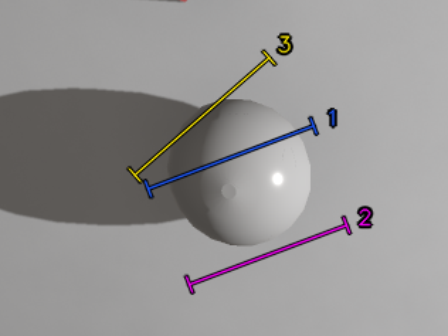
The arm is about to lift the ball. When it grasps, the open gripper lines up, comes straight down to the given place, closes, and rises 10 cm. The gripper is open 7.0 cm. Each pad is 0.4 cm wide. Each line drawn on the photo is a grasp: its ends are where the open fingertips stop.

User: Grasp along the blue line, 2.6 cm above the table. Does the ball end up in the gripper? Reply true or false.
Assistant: true
